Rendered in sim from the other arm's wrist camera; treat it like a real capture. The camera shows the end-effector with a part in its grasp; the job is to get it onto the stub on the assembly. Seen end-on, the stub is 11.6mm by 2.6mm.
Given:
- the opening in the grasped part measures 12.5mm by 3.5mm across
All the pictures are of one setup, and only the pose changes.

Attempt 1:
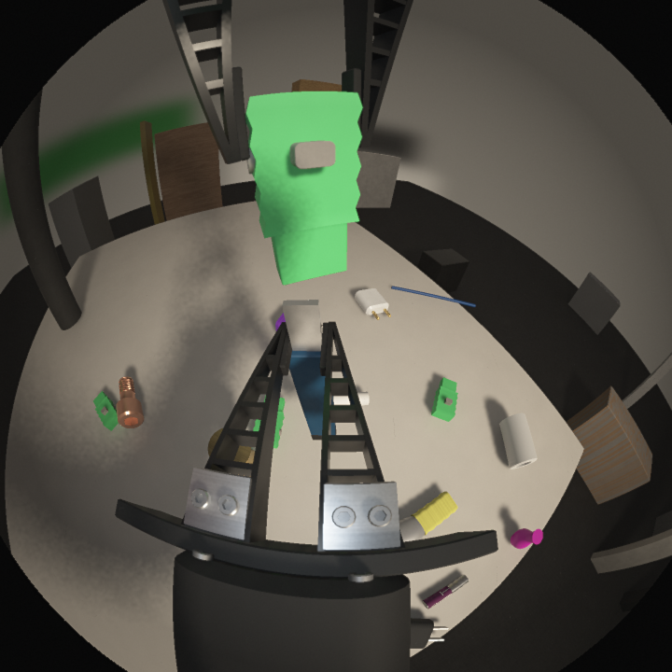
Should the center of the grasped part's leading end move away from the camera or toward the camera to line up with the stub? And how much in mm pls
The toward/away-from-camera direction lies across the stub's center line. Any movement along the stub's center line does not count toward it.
toward, 1.9 mm

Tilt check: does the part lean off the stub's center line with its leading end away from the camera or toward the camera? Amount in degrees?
0 degrees
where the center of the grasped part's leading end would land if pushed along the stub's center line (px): [313, 297]

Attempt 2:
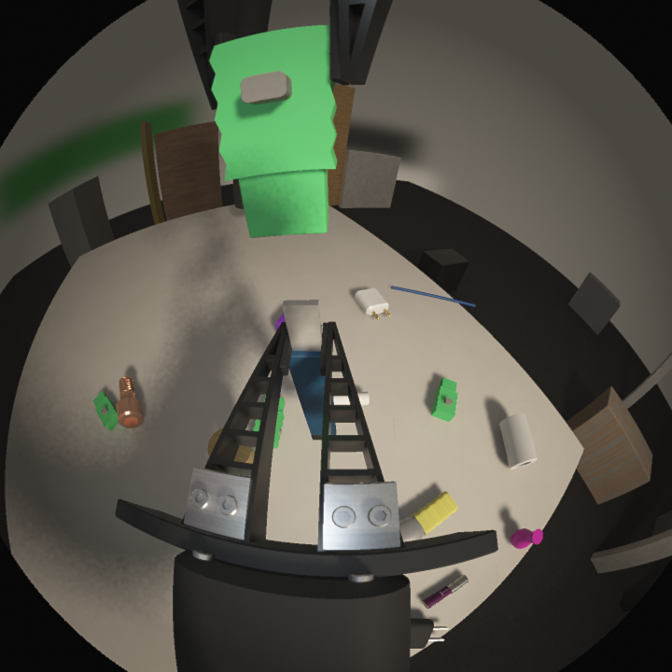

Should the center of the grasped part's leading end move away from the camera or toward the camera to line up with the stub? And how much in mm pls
away, 0.2 mm

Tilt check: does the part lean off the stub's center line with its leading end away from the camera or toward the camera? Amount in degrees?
0 degrees
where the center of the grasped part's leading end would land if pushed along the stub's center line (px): [300, 302]

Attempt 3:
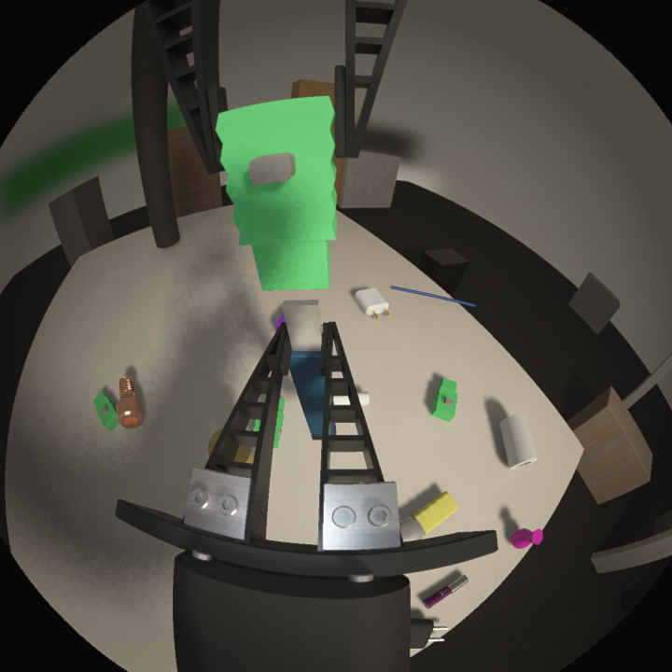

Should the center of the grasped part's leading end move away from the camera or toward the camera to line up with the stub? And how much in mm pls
0.0 mm

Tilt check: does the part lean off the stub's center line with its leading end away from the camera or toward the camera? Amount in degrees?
0 degrees
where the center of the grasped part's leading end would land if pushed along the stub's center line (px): [300, 302]

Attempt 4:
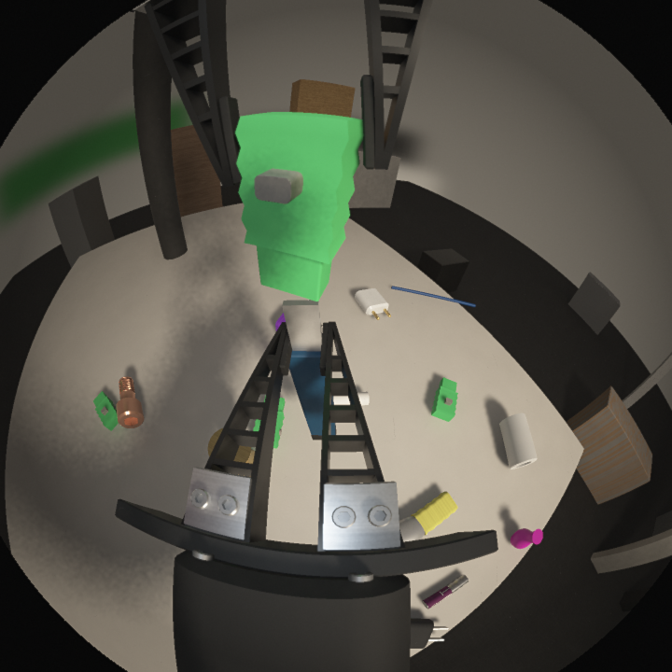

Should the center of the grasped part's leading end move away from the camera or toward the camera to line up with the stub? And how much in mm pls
toward, 2.4 mm

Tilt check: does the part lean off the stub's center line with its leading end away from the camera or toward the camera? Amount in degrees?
away, 8 degrees
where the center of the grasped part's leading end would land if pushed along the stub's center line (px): [297, 298]

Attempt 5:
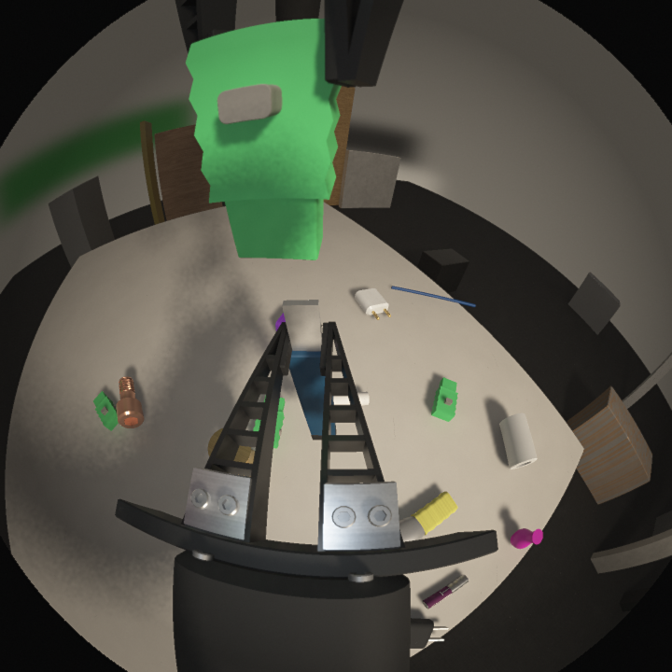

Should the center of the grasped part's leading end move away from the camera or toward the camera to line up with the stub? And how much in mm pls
away, 5.5 mm

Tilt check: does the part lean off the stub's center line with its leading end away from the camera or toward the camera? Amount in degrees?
away, 8 degrees
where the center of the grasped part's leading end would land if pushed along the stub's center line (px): [293, 315]

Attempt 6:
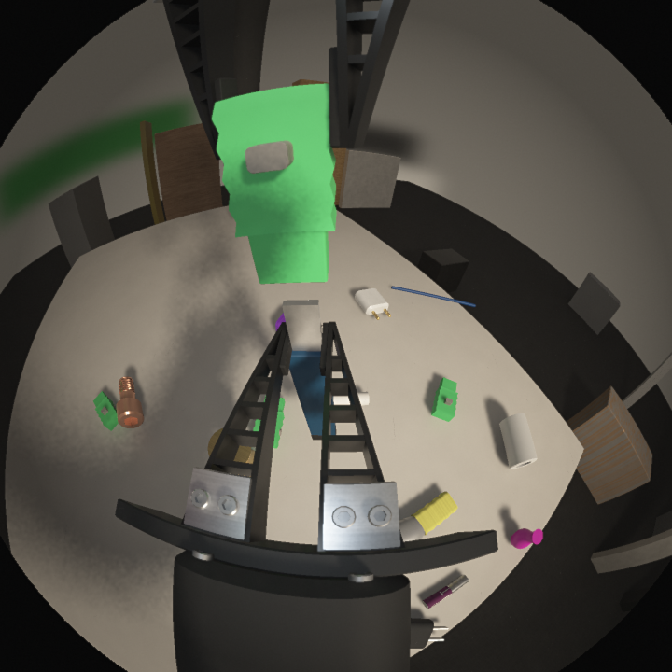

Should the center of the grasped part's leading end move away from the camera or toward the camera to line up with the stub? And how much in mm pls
away, 0.3 mm

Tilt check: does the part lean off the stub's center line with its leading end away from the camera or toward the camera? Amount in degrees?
away, 1 degree
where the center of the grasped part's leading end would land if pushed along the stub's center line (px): [299, 303]

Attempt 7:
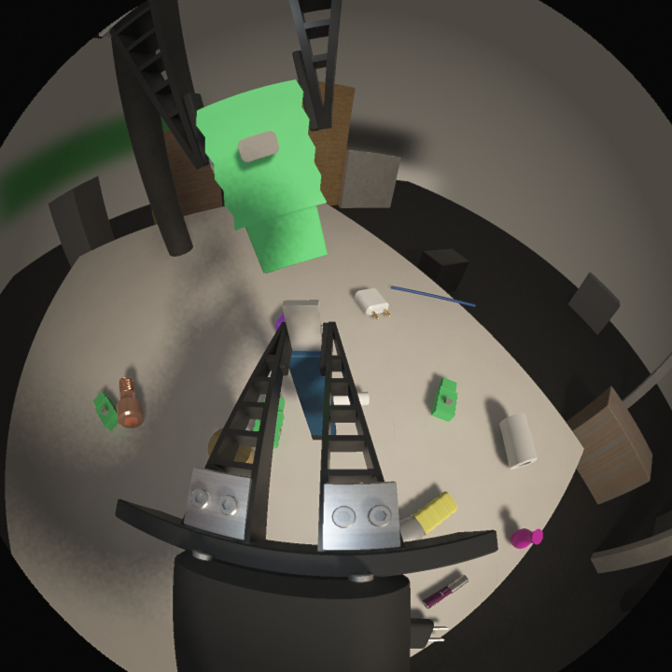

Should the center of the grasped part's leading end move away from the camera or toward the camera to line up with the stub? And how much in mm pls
toward, 5.5 mm

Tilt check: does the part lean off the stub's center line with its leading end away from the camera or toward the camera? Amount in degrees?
toward, 2 degrees
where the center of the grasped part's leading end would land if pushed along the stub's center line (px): [299, 292]

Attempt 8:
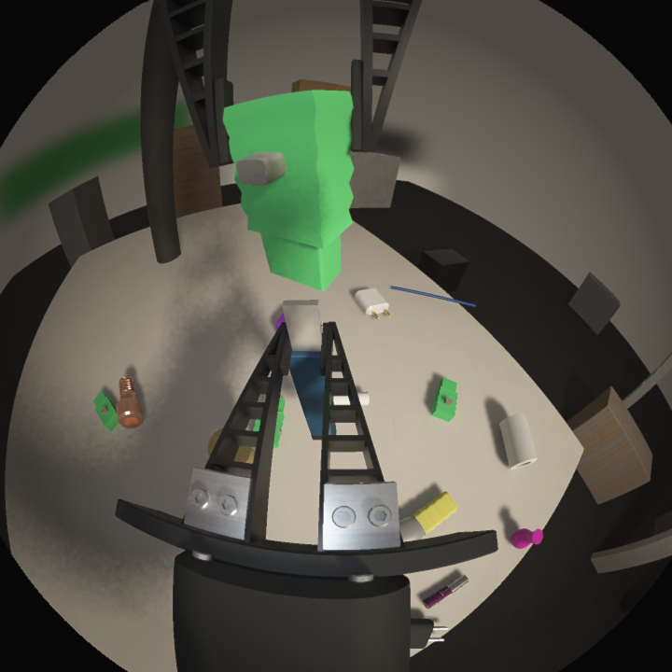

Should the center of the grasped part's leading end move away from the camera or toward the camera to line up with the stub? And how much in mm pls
toward, 1.3 mm

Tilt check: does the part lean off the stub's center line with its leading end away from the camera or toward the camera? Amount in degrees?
away, 7 degrees
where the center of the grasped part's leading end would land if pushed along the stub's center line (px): [308, 298]
